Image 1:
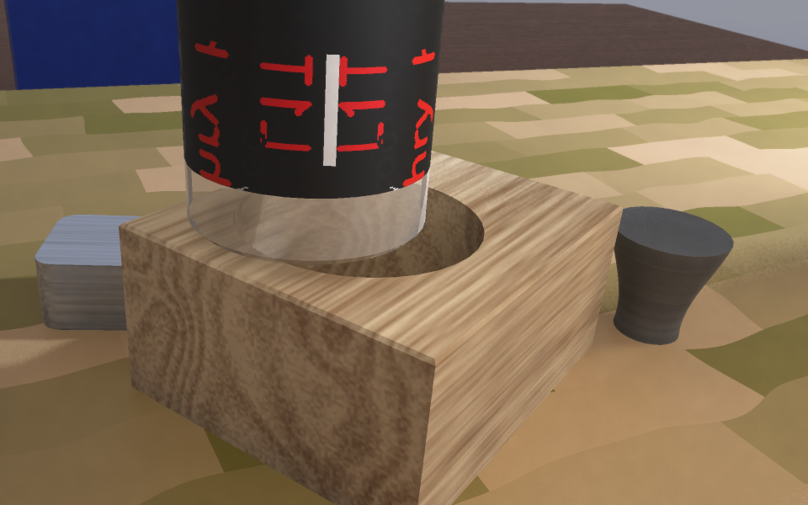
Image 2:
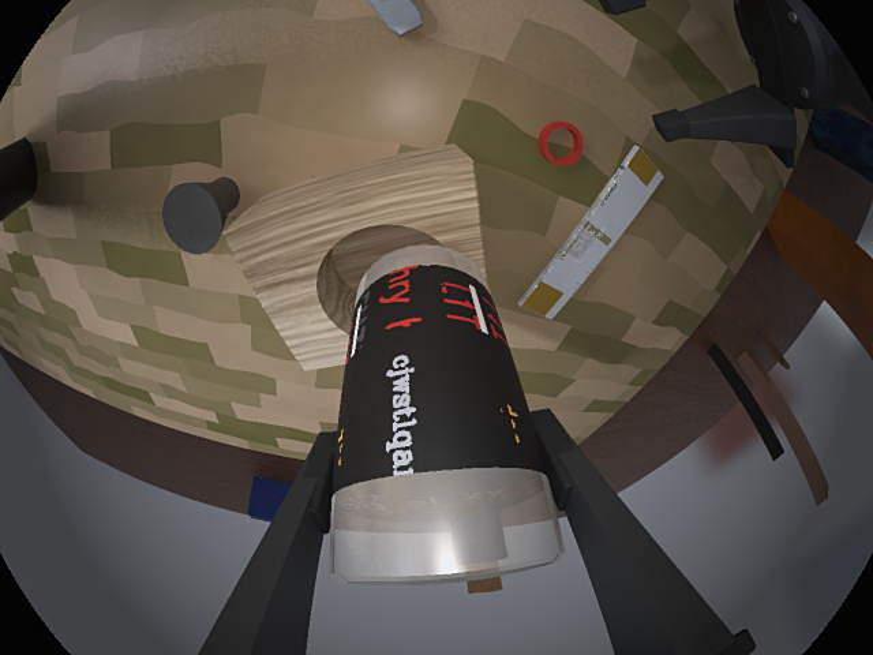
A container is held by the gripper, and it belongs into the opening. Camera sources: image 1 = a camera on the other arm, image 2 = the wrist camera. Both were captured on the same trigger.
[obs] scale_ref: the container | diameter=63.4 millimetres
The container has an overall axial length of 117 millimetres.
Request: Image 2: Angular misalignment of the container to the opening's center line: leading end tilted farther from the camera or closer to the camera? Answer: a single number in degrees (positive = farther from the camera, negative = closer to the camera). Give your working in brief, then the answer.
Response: If it were straight, the container would be seen about 37° from end-on
It's seen about 39° from end-on
Its rear end leans 39 - 37 = 2° farther from the camera, so its leading end points closer to the camera
So: -2
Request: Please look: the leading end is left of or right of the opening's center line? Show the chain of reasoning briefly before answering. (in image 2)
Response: Leading end at [423, 301], opening at [388, 293]
Gap along the axis ≈ 3.2 mm
Pushed straight in, it lands at [422, 297]
Its miss has a component of 33.8 px right
Scale that way ≈ 2.06 px/mm
Offset = 33.8 / 2.06 = 16.4 mm
So: Right
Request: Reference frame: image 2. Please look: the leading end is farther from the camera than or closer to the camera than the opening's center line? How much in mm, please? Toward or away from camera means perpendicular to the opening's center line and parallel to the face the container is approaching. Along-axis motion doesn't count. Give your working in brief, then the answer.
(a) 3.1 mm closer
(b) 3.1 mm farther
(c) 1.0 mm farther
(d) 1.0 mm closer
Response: Image 2: leading end at [423, 301], opening at [388, 293]
Image 1: leading end at [308, 217], opening at [360, 218]
Let g be the gap along the axis, d the offset away from image 2's camera, and s the offset to the right in image 2
s ≈ 16.4 mm
In image 2 it looks 3.1 mm out along the axis: 0.58 g + 0.81 d - 0.08 s = 3.1
In image 1 it looks -0.7 mm out along the axis: 0.92 g + 0.29 d - 0.28 s = -0.7
Solving: g = 3.2 mm, d = 3.1 mm
So: b
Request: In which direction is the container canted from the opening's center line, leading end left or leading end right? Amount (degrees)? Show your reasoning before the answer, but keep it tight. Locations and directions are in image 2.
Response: Leading end at [423, 301]
50 mm back along its center line: [430, 386]
If it were straight, that would be at [431, 384]
The difference has a component of 1.1 px left
At about 2.73 px/mm, that's 1.1 / 2.73 = 0.4 mm
Its rear end leans asin(0.4 / 50) = 0° that way
So: 0°
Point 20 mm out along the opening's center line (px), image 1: [365, 151]
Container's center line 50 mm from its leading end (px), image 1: [312, 28]
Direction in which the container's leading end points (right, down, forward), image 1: [-0.07, 0.91, 0.42]
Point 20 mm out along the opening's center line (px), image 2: [387, 319]
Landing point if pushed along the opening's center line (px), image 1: [307, 228]
